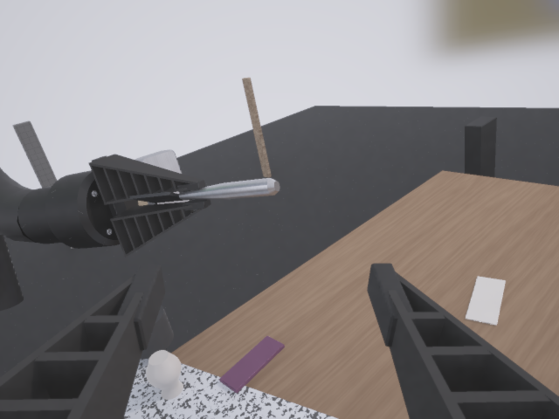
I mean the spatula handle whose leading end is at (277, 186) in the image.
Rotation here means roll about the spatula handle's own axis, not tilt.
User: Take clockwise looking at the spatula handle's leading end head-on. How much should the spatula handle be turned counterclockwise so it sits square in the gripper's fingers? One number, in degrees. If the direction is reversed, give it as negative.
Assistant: 27

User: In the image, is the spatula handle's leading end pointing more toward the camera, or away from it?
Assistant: toward

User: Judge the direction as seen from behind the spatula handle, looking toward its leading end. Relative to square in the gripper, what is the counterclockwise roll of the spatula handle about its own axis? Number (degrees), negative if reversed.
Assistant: 27

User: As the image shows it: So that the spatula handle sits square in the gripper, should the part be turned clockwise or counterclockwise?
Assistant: counterclockwise
